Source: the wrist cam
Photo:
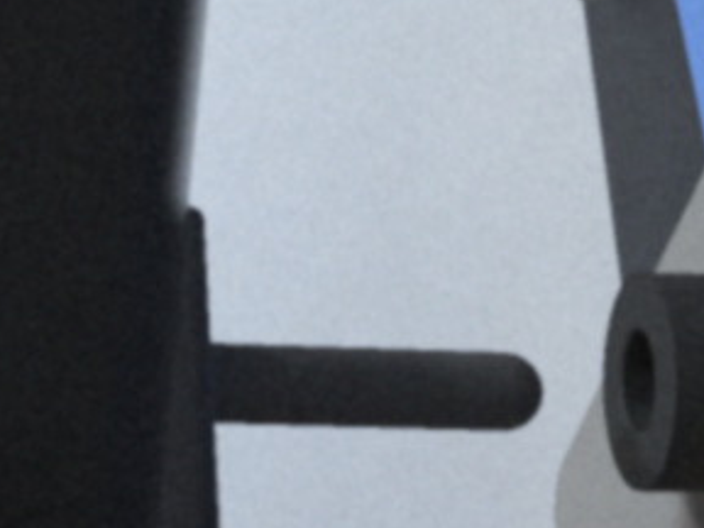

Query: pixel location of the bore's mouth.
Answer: (636, 381)
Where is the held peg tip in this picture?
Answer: (541, 392)
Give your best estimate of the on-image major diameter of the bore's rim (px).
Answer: 104 px
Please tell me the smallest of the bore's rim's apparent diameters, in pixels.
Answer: 35 px
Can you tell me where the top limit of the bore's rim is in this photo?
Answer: (636, 329)
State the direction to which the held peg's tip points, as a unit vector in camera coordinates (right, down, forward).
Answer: [1.00, 0.04, 0.09]
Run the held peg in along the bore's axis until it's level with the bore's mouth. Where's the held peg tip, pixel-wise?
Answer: (638, 394)
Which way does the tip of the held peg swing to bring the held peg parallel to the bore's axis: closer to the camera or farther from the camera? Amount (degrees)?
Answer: closer, 1 degree
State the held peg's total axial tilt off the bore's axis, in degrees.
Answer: 1 degree
